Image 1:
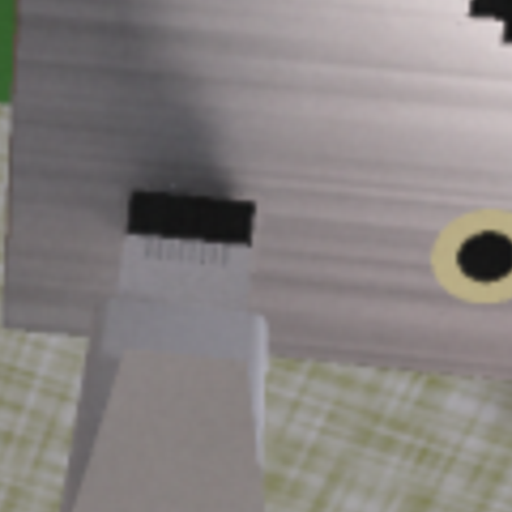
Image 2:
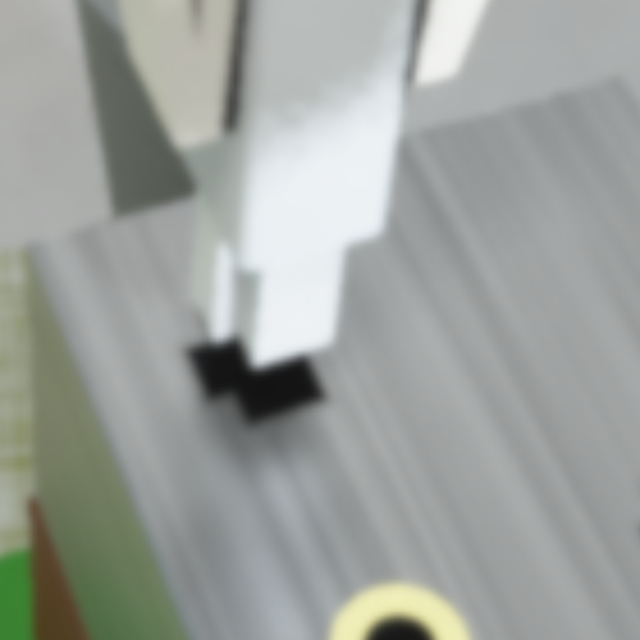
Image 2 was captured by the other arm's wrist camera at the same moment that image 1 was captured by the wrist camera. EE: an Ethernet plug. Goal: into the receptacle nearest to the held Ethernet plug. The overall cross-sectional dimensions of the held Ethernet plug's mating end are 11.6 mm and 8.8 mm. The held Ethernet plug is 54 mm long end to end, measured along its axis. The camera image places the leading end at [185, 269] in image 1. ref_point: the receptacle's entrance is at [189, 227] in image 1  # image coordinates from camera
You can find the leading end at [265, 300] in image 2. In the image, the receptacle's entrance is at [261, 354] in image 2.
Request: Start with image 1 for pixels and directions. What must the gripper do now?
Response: It's lined up and straight, so push it straight in.
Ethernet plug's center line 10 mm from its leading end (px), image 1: [179, 328]
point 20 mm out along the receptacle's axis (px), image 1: [177, 343]
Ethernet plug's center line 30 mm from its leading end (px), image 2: [289, 51]
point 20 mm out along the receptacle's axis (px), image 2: [274, 204]
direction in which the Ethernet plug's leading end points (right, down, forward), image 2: [-0.10, 0.68, 0.72]
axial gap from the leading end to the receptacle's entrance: 7.6 mm
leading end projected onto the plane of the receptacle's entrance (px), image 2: [261, 354]
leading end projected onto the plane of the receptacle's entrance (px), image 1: [189, 227]

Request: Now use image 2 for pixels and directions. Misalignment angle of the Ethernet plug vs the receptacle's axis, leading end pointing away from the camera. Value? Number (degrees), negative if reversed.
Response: -0.1
